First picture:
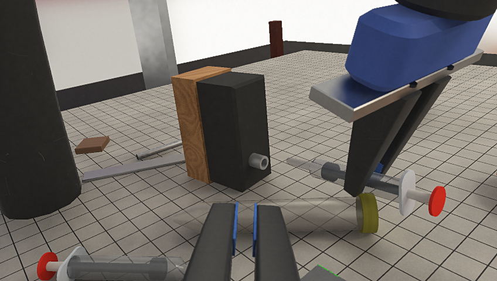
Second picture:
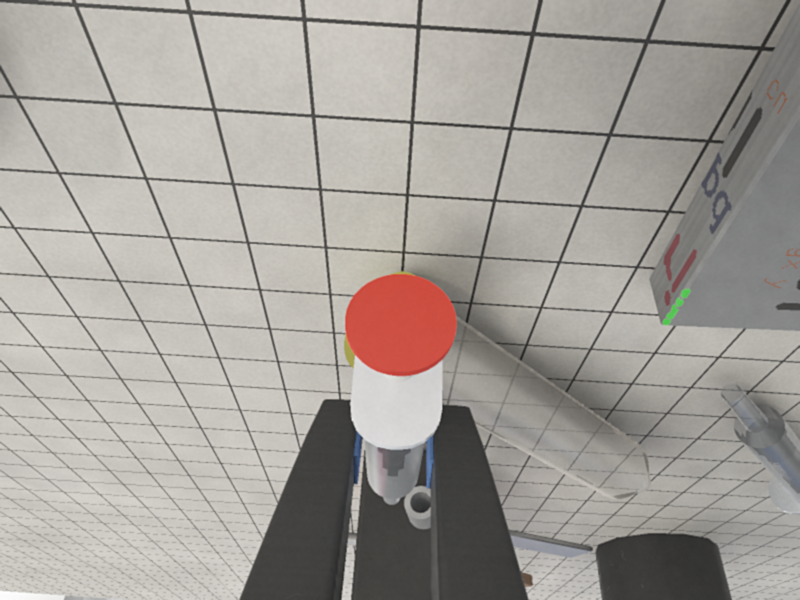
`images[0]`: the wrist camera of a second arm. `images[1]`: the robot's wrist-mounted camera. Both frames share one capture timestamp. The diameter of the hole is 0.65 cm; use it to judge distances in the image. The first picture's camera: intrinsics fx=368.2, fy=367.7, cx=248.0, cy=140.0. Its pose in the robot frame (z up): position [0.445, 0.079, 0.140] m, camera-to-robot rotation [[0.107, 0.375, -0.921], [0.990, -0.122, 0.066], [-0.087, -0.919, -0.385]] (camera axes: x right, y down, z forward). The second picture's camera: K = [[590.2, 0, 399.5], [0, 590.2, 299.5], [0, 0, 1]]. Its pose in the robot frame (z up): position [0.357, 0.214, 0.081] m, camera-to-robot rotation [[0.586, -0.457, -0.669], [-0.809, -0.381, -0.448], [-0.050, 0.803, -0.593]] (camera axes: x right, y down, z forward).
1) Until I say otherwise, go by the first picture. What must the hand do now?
Swing the gripped object's tail end 10° away from the camera, pivoting on its tip. Shift the gripped object 6.4 mm down in the image and 3.5 mm toward the camera. Then push it straight in.

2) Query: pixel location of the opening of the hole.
(264, 163)

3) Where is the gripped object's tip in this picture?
(288, 160)

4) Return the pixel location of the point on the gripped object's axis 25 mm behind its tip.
(316, 168)

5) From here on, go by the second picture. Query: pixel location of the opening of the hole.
(420, 502)

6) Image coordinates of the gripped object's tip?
(391, 495)

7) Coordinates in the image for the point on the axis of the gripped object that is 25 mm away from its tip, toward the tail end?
(392, 471)

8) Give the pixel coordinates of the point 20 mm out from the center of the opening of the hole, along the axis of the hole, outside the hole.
(413, 479)

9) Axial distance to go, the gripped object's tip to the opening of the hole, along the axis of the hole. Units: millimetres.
16.7 mm

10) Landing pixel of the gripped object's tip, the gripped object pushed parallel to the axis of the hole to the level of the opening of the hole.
(399, 514)

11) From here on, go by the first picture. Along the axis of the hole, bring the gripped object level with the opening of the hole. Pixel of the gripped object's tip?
(269, 155)
